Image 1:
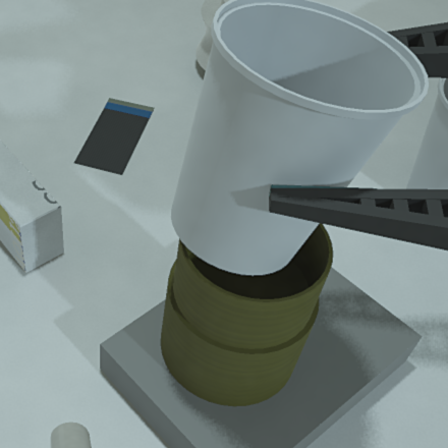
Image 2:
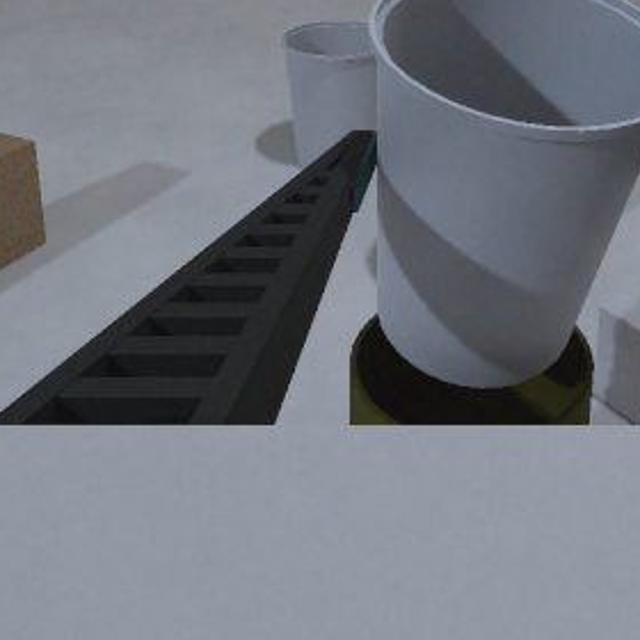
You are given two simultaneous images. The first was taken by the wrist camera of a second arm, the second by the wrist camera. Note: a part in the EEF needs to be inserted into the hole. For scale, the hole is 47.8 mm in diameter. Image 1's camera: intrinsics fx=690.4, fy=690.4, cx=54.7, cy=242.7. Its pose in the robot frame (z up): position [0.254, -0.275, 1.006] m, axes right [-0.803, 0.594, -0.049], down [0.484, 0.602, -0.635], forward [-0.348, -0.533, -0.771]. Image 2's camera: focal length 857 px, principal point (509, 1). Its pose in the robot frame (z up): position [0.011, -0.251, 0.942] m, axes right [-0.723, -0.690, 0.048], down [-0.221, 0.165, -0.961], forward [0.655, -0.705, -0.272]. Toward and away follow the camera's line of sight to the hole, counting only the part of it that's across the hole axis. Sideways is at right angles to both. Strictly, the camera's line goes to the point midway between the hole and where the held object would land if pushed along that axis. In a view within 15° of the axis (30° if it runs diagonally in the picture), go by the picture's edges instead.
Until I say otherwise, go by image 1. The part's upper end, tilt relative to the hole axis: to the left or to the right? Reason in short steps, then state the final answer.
Leading end at (232, 227)
50 mm back along its center line: (293, 102)
If it were straight, that would be at (259, 109)
The difference has a component of 30.7 px to the right
At about 3.7 px/mm, that's 30.7 / 3.7 = 8.3 mm
Its upper end leans asin(8.3 / 50) = 10° that way, so its leading end points to the left
Final answer: Right
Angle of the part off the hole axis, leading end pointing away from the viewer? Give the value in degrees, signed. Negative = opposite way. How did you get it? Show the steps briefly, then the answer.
If it were straight, the part would be seen about 42° from end-on
It's seen about 51° from end-on
Its upper end leans 51 - 42 = 9° away from the viewer, so its leading end points toward the viewer
Final answer: -9
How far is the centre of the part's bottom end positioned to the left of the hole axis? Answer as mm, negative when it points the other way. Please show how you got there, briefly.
Leading end at (232, 227), hole at (255, 241)
Gap along the axis ≈ 6.1 mm
Pushed straight in, it lands at (230, 238)
Its miss has a component of 25.4 px to the left
Scale that way ≈ 3.04 px/mm
Offset = 25.4 / 3.04 = 8.4 mm
Final answer: 8.4
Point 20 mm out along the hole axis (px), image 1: (266, 201)
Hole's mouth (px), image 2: (472, 353)
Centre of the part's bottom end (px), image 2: (475, 303)
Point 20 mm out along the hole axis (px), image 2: (476, 269)
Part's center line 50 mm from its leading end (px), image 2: (513, 113)
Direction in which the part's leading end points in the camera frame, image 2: [-0.16, 0.88, 0.45]
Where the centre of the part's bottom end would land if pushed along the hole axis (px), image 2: (474, 327)
